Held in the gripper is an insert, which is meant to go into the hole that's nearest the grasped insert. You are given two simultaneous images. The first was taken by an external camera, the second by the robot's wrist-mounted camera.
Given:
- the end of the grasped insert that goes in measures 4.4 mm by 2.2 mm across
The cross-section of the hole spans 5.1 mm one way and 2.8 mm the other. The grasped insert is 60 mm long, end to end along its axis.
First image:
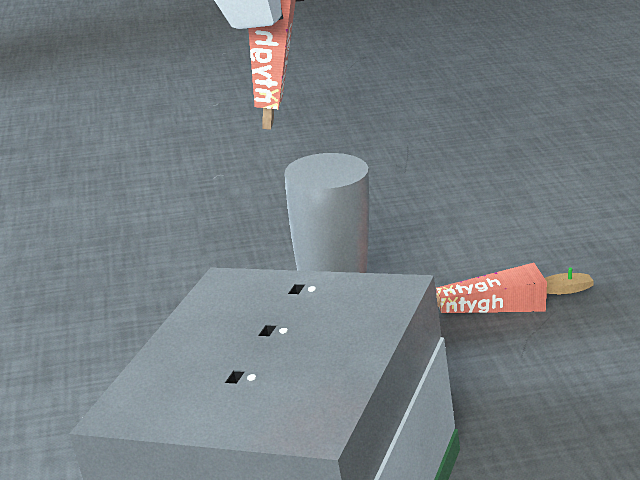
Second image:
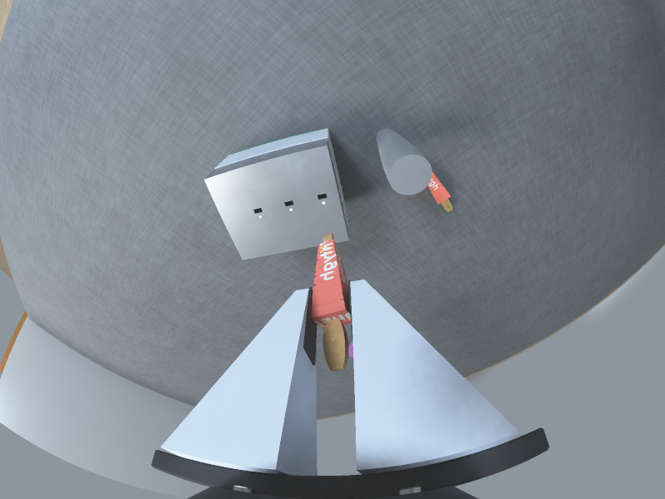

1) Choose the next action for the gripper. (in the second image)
Swing the insert's rear end 3 degrees left and 12 degrees toward the camera, pivoting on its tip. Roll it 13 degrees clockwise, as seen from its rear end. Move the insert 3.6 mm left and 2.5 mm away from the camera. Then slide it straight in.
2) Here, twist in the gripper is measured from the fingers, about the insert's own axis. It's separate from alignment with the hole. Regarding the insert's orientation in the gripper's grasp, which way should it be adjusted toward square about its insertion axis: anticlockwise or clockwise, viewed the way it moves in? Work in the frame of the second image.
Clockwise
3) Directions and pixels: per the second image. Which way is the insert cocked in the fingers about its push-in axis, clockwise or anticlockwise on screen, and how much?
anticlockwise, 13°
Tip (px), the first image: (268, 125)
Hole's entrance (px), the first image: (296, 288)
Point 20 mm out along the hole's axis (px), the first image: (284, 222)
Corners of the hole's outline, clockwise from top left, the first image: (295, 284), (304, 284), (298, 293), (288, 293)
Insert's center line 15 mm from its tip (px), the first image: (269, 70)
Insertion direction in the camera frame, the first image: [0.15, 0.88, 0.44]
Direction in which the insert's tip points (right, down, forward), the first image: [-0.05, 0.86, 0.51]
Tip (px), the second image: (328, 235)
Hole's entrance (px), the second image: (322, 196)
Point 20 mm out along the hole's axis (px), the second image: (321, 212)
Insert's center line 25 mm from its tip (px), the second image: (331, 281)
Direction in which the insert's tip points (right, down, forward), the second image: [-0.06, -0.75, 0.65]
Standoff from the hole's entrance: 45.6 mm
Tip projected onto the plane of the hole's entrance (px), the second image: (328, 193)
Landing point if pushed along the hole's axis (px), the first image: (296, 281)
